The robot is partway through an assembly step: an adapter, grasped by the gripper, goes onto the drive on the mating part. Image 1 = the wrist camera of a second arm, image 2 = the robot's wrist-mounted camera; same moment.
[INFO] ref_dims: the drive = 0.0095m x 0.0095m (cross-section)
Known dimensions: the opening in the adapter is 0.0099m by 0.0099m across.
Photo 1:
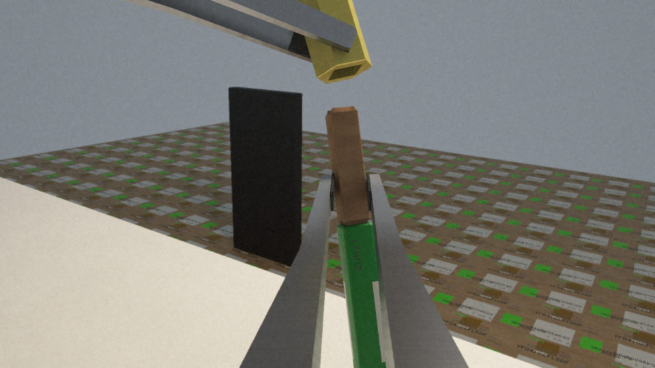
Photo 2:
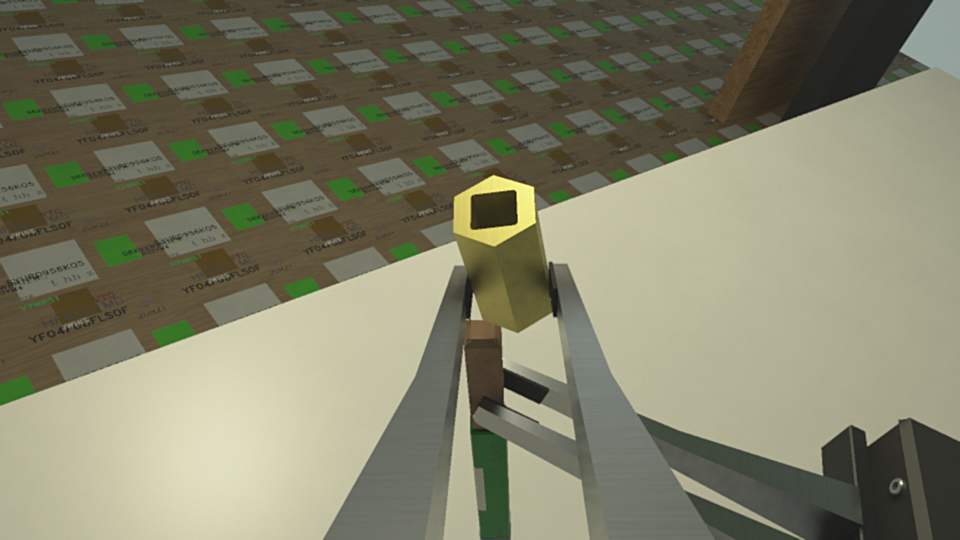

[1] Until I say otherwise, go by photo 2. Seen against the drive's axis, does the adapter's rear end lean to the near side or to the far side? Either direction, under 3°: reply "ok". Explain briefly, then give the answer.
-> If it were straight, the adapter would be seen about 42° from end-on
It's seen about 35° from end-on
Its rear end leans 42 - 35 = 7° to the near side, so its leading end points to the far side
So: near side
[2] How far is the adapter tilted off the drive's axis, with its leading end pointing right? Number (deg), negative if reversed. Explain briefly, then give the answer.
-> Leading end at (516, 299)
30 mm back along its center line: (496, 220)
If it were straight, that would be at (515, 206)
The difference has a component of 19.7 px left
At about 4.7 px/mm, that's 19.7 / 4.7 = 4.2 mm
Its rear end leans asin(4.2 / 30) = 8° that way, so its leading end points right
So: 8
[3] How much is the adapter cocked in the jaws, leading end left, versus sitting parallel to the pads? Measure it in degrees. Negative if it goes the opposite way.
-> -8
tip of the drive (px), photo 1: (340, 108)
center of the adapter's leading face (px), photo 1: (344, 72)
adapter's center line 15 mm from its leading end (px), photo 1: (332, 30)
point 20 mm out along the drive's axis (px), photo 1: (333, 51)
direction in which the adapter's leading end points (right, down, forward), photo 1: [0.28, 0.96, -0.09]
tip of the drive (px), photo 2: (482, 329)
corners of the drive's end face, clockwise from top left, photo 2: (467, 318), (497, 317), (497, 341), (466, 341)
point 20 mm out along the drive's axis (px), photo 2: (479, 274)
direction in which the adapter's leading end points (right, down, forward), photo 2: [0.18, 0.59, 0.79]
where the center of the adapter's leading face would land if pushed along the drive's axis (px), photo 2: (517, 327)
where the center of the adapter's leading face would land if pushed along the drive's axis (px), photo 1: (348, 104)
